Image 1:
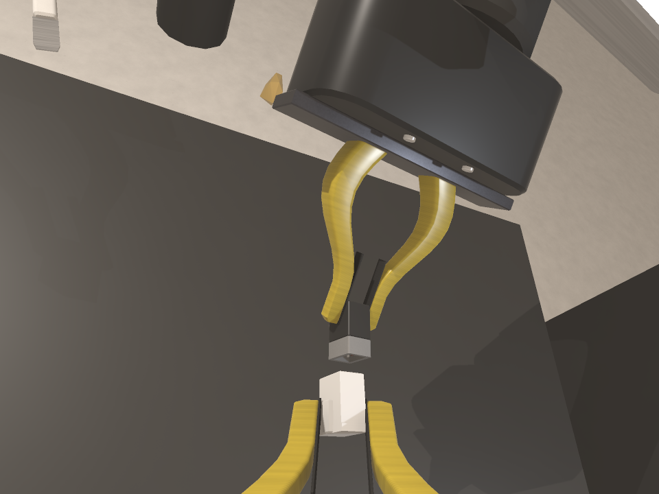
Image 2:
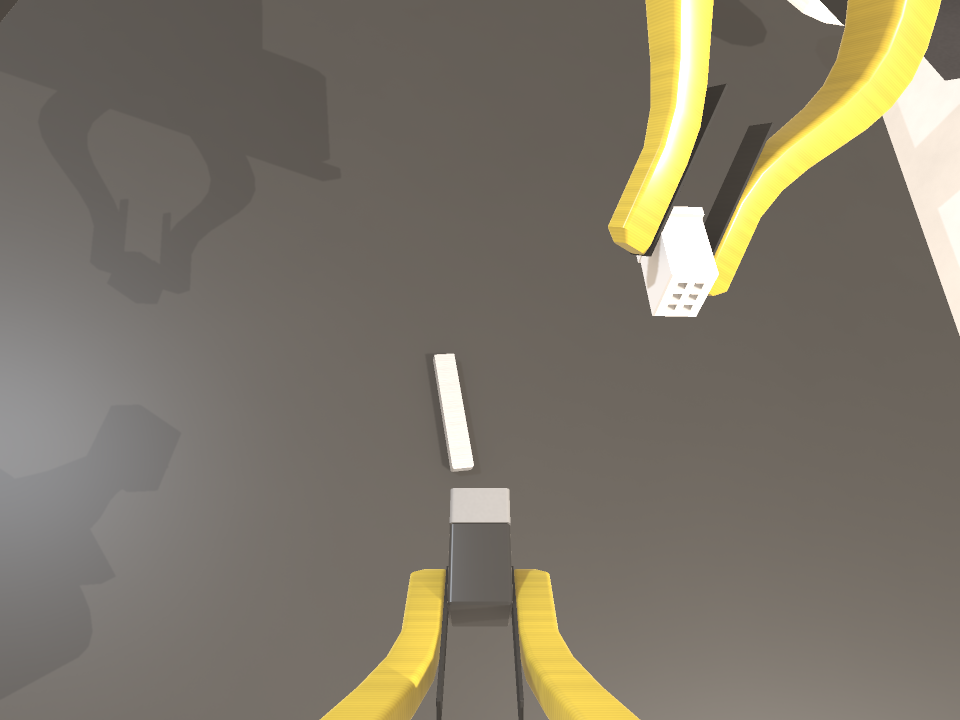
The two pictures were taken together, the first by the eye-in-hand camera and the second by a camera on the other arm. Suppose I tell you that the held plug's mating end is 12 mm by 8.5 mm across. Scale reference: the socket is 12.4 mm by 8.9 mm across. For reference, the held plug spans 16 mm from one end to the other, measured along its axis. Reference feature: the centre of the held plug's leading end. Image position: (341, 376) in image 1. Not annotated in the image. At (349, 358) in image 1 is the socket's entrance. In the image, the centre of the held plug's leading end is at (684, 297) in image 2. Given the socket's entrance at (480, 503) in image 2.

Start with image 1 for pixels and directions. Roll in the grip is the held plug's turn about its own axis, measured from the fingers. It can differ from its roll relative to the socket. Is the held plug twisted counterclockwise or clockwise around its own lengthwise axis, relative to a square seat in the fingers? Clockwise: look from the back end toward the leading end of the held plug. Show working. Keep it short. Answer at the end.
Across its leading end, its midline runs from (329, 374) to (352, 377)
Square in the fingers, that would run from (327, 376) to (355, 375)
So it's rolled about 32° clockwise
Answer: Clockwise
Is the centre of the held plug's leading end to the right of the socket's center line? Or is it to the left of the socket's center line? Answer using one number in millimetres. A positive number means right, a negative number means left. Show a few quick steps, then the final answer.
Leading end at (341, 376), socket at (349, 358)
Gap along the axis ≈ 19.3 mm
Pushed straight in, it lands at (341, 315)
Its miss has a component of 7.7 px left
Scale that way ≈ 2.59 px/mm
Offset = 7.7 / 2.59 = 3.0 mm
Answer: -3.0
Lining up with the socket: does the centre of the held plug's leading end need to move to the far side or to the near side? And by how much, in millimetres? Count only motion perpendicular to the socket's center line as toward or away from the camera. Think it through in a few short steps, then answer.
Image 1: leading end at (341, 376), socket at (349, 358)
Image 2: leading end at (684, 297), socket at (480, 503)
Let g be the gap along the axis, d the offset away from image 1's camera, and s the offset to the right in image 1
s ≈ -3.0 mm
In image 1 it looks 5.3 mm out along the axis: 0.97 g + 0.23 d = 5.3
In image 2 it looks 37.2 mm across the axis (right is positive): -0.58 d - 0.81 s = 37.2
Solving: g = 19.7 mm, d = -59.9 mm
Answer: 59.9 mm to the far side
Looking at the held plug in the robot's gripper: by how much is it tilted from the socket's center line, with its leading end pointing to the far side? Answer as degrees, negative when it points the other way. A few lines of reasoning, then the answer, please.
If it were straight, the held plug would be seen about 79° from end-on
It's seen about 78° from end-on
Its back end leans 79 - 78 = 1° to the near side, so its leading end points to the far side
Answer: 1
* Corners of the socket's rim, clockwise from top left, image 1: (333, 359), (349, 354), (365, 357), (349, 362)
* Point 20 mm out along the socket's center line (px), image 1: (349, 405)
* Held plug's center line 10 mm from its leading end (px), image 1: (342, 410)
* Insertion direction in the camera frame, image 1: [0.02, -0.89, 0.46]
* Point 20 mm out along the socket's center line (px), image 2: (480, 426)
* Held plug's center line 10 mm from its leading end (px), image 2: (674, 256)
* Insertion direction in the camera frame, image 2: [0.00, 0.80, -0.60]
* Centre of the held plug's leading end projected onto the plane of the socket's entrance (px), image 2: (706, 383)
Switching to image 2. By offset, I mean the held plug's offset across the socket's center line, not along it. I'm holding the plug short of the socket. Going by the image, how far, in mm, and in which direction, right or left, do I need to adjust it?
44.5 mm, left
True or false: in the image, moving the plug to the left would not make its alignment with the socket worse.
True
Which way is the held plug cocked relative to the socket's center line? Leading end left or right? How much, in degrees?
1 degree right
